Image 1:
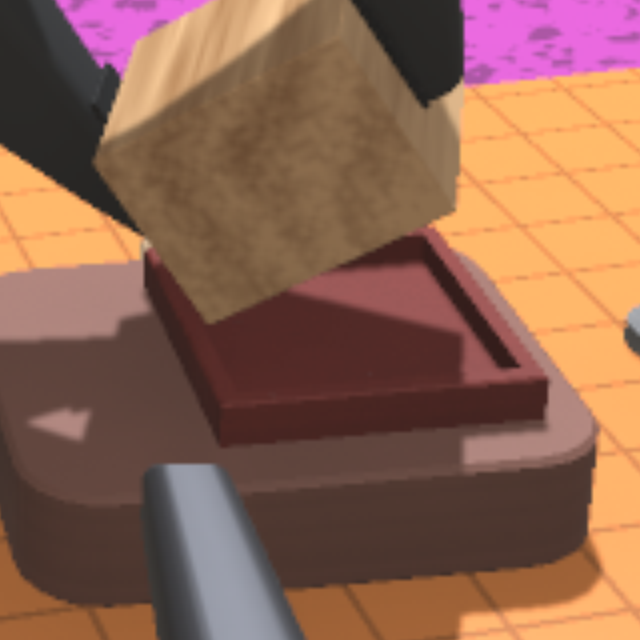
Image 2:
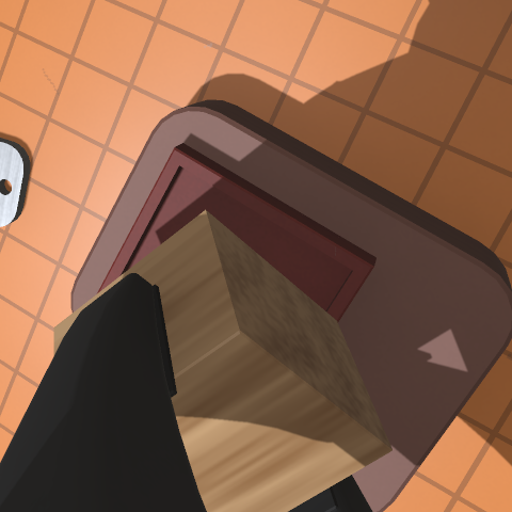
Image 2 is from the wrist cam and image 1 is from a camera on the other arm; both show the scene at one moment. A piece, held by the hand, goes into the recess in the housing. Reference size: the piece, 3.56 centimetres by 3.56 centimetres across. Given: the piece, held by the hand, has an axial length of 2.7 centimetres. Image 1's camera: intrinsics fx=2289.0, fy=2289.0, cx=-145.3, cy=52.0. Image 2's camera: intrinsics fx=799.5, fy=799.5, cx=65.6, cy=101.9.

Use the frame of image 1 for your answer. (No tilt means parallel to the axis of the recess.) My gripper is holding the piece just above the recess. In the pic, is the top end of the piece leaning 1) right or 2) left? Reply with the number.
2

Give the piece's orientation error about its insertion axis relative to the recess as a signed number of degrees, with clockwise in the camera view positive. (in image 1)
22.2°

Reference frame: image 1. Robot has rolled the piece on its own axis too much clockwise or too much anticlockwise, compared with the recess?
clockwise

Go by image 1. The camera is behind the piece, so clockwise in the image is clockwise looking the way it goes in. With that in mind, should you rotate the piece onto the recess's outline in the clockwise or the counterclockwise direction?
Rotate it in the counterclockwise direction.
